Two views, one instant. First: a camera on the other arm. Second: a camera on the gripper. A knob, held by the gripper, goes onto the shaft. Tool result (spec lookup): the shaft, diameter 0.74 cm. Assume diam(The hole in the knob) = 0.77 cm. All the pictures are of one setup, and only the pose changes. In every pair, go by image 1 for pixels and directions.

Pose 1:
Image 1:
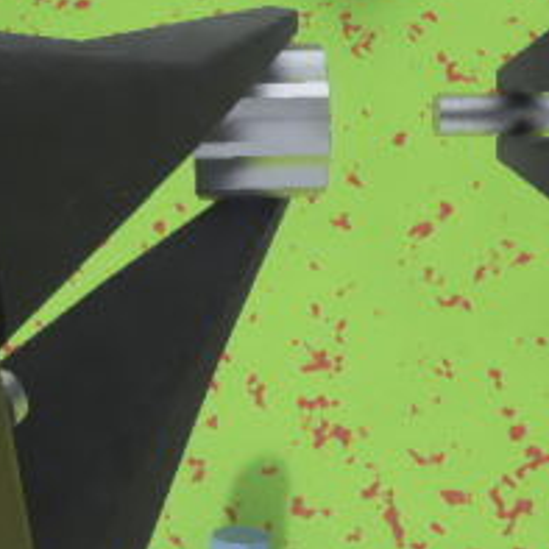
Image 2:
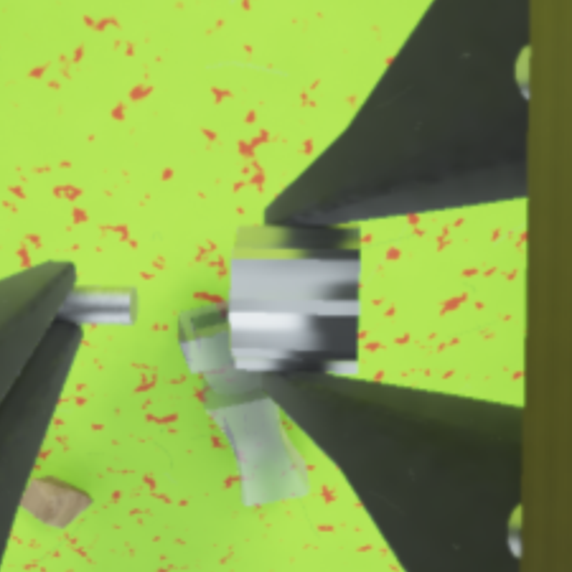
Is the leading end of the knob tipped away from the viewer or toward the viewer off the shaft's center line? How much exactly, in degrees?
1° away

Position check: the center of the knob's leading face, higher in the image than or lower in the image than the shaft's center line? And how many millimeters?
0 mm

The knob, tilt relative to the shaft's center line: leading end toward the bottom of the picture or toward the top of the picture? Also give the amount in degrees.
0°

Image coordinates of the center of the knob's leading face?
(322, 119)

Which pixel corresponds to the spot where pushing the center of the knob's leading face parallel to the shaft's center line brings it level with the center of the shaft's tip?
(431, 118)

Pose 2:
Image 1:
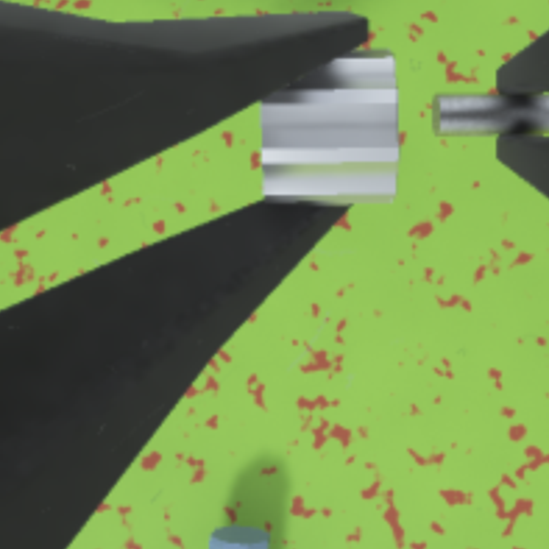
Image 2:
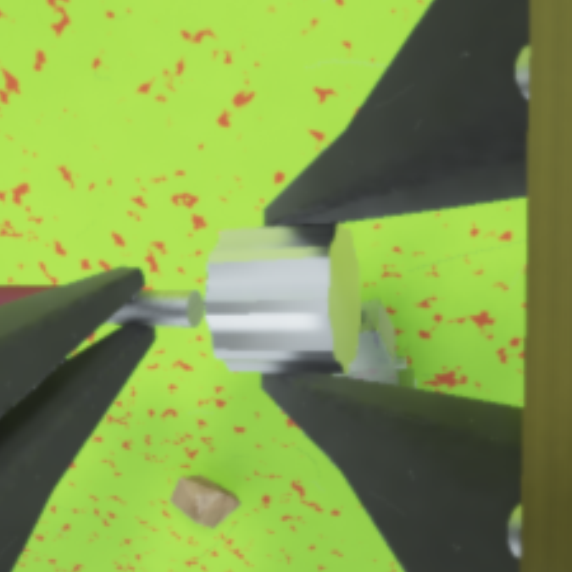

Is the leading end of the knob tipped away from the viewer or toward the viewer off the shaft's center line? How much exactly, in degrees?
5° toward

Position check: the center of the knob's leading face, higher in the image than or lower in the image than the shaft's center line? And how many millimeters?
2 mm lower

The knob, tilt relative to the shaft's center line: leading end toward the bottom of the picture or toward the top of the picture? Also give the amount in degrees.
0°

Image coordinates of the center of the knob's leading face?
(392, 125)

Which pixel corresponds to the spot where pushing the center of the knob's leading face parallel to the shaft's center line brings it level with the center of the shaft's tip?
(435, 125)

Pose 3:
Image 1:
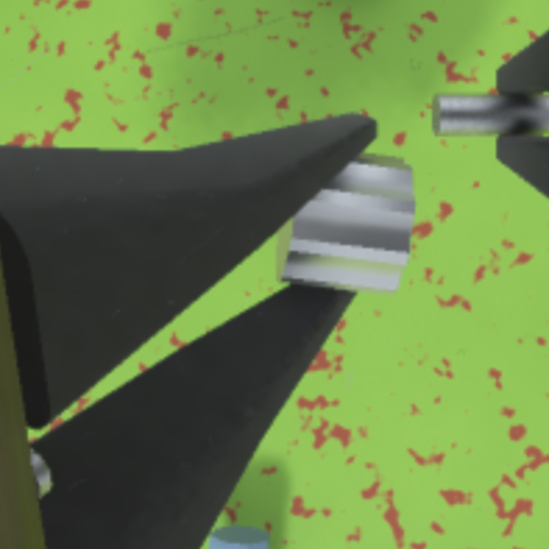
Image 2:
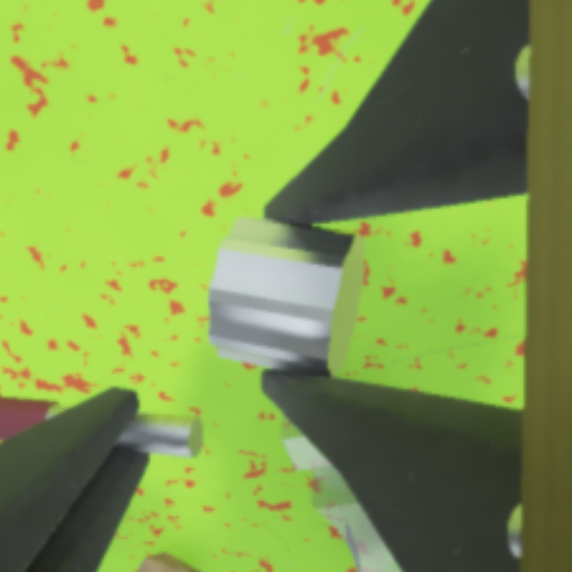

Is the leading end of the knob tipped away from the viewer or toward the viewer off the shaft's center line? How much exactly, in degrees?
3° away

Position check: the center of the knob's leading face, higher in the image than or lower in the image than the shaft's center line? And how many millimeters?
20 mm lower

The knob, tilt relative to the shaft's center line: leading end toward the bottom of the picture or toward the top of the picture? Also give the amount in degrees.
9° down

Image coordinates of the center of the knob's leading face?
(397, 226)

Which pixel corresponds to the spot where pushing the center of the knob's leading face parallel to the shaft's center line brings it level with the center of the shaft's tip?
(415, 226)

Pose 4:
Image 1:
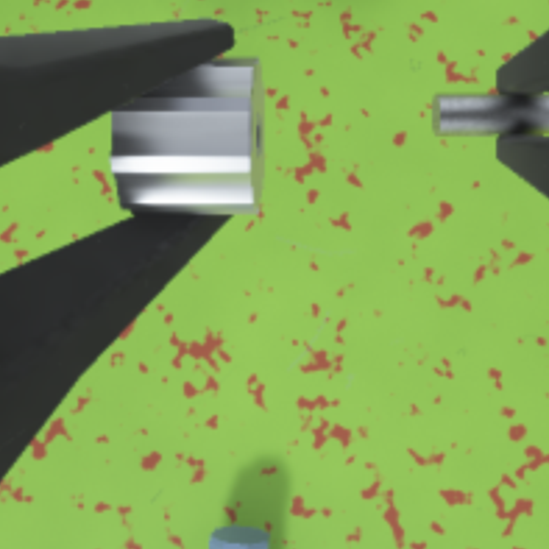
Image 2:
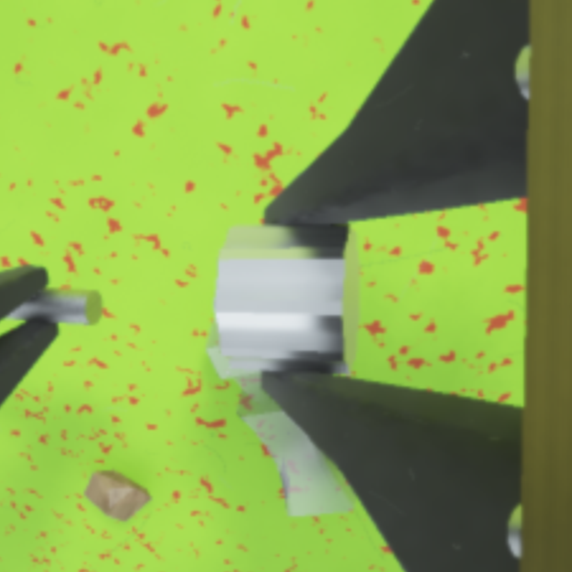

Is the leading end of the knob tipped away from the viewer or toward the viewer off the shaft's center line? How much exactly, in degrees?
6° toward

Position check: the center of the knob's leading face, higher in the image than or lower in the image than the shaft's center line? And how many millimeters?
3 mm lower

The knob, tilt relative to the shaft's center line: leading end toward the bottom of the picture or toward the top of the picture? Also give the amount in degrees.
1° down

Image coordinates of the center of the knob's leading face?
(258, 135)

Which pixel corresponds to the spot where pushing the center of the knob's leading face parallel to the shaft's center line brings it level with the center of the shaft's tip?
(433, 132)

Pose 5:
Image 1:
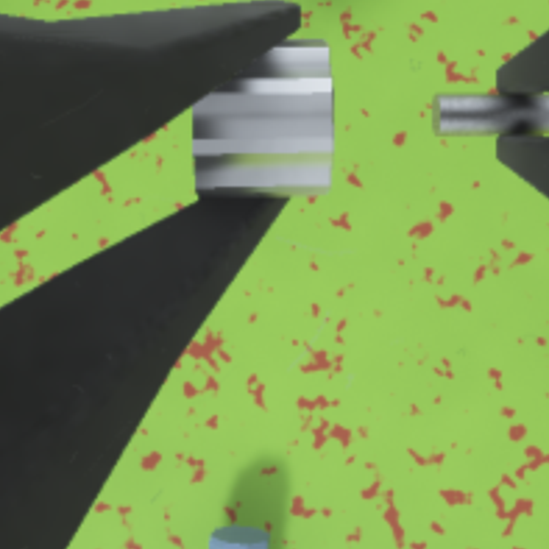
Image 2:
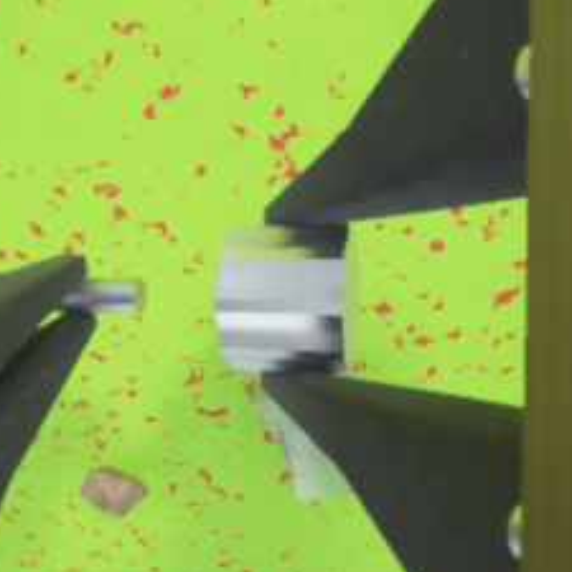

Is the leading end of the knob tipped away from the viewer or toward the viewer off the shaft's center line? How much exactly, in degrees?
0°

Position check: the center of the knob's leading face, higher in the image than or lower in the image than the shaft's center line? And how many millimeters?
0 mm

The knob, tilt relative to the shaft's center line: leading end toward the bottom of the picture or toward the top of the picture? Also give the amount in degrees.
0°

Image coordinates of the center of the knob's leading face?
(326, 116)

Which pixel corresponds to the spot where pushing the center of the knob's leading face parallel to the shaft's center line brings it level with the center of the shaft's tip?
(436, 115)
